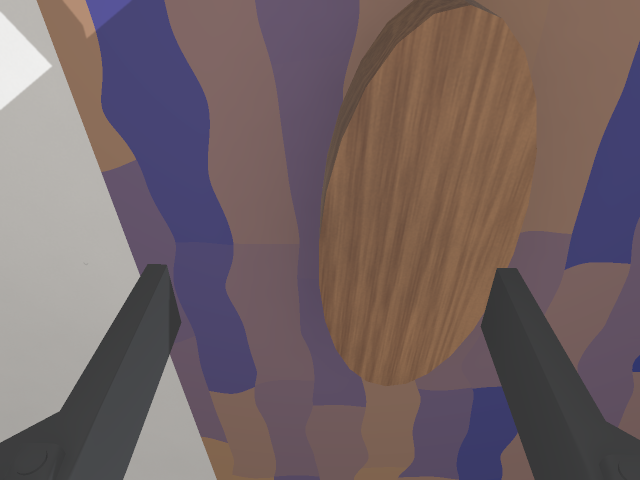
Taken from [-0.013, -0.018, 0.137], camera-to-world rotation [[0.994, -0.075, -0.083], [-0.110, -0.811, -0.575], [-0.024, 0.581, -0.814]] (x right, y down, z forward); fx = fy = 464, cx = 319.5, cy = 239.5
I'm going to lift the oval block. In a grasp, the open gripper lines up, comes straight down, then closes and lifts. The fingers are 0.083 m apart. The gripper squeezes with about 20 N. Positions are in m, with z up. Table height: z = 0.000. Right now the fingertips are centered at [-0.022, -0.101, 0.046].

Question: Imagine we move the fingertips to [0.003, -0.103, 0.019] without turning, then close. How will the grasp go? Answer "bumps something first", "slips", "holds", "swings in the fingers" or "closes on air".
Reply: holds

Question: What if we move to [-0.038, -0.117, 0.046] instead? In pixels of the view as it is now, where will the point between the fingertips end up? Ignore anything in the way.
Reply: [278, 340]

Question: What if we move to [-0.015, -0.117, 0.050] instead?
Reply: [361, 347]

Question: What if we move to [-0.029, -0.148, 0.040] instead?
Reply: [324, 389]

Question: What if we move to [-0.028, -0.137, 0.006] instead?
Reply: [325, 294]
